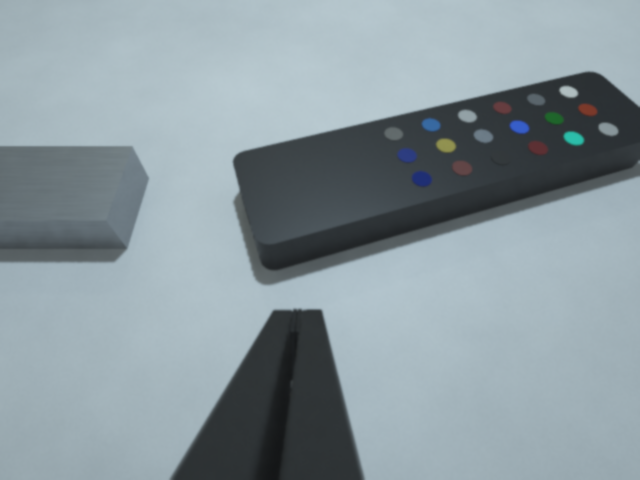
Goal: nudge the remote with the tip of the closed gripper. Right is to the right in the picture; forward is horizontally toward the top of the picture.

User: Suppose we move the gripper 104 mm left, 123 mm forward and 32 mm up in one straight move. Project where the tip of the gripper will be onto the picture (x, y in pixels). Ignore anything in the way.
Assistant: [49, 11]

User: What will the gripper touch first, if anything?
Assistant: The remote
